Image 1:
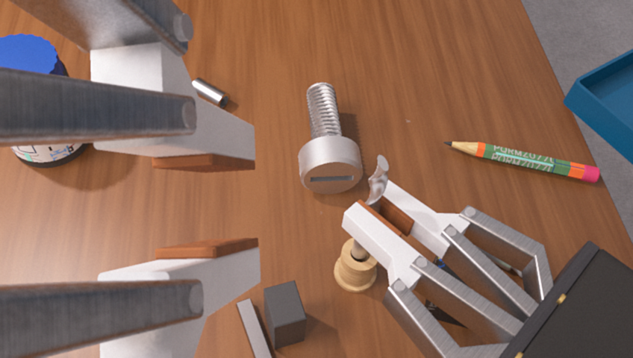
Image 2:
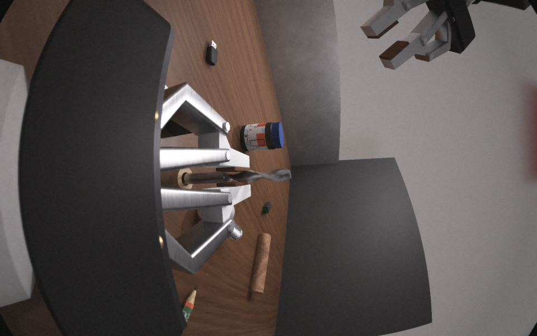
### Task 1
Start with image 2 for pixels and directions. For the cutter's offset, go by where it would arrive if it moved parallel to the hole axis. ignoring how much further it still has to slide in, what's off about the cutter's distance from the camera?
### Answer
it's too far

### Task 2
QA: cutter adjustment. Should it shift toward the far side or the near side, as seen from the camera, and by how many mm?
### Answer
Near side, 0.9 mm
